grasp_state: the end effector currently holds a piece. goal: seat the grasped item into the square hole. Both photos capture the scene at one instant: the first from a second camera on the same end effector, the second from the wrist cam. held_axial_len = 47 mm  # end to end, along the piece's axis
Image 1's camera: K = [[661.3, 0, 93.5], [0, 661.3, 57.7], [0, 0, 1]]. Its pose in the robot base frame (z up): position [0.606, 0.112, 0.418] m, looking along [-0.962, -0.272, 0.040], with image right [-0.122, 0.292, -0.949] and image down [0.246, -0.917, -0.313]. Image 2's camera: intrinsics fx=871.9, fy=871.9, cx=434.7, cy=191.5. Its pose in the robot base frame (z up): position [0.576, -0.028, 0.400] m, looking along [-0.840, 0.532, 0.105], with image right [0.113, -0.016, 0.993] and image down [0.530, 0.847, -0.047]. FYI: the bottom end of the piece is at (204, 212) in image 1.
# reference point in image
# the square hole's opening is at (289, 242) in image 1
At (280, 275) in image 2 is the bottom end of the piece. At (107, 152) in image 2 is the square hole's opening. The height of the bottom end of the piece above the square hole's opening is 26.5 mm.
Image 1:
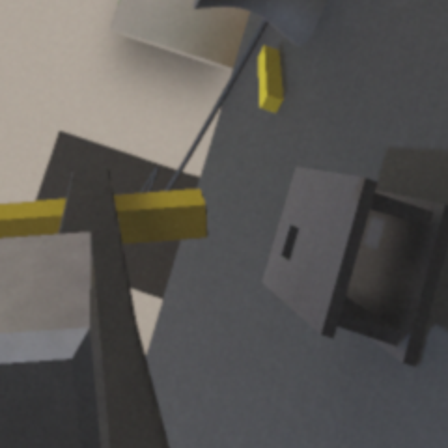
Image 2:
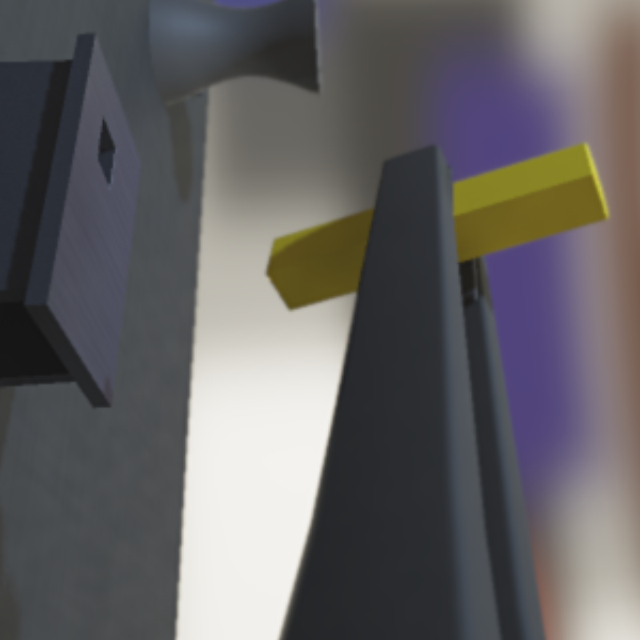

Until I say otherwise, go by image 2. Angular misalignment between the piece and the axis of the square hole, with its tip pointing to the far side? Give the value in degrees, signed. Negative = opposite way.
18
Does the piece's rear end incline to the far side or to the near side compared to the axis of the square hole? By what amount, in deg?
18° to the near side
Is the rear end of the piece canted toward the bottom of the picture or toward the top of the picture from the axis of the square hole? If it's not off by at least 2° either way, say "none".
Up
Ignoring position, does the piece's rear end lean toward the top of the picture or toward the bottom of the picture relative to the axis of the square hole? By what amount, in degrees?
14° up
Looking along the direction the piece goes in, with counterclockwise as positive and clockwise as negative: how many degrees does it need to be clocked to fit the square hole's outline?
20°
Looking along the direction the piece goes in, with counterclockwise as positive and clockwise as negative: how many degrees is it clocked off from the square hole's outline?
-20°
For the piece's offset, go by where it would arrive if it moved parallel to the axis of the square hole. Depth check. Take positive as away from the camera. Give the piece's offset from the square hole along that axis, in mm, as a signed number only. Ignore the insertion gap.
-12.0
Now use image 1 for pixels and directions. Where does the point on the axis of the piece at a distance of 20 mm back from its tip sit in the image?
(112, 219)
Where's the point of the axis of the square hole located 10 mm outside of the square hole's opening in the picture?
(251, 229)
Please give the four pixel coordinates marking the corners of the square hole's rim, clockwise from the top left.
(289, 224), (299, 228), (289, 261), (280, 255)
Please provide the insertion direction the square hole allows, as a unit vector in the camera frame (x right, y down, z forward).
[0.95, 0.31, -0.04]
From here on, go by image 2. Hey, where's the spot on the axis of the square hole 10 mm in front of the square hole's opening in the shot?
(173, 150)
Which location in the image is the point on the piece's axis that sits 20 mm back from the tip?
(408, 236)
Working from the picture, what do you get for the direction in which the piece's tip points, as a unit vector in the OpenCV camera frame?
[-0.94, 0.29, 0.20]
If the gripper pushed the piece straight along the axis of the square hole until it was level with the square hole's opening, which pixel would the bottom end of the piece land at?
(90, 285)
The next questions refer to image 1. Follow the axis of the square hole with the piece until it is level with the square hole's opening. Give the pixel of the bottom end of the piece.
(322, 252)
